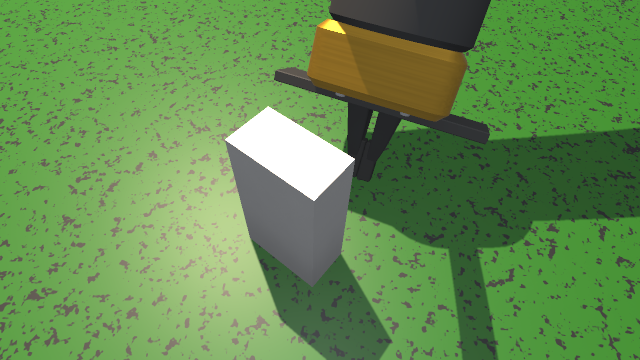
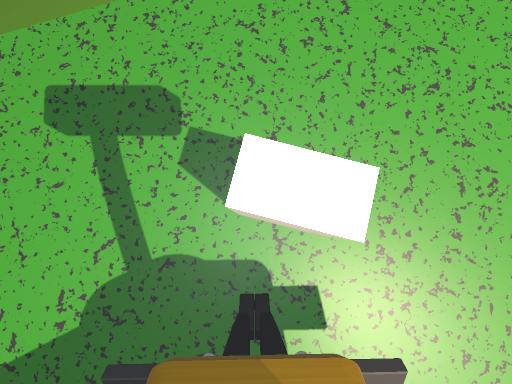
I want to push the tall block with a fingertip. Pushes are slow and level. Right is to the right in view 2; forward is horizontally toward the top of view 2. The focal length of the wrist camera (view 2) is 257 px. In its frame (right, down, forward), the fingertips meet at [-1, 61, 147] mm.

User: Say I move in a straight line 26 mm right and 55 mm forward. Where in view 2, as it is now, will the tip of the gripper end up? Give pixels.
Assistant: [298, 201]

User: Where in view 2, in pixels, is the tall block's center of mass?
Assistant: [286, 198]

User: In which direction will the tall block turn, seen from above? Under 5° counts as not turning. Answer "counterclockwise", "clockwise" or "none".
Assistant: counterclockwise

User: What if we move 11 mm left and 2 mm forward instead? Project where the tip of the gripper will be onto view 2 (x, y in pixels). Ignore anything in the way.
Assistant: [235, 293]
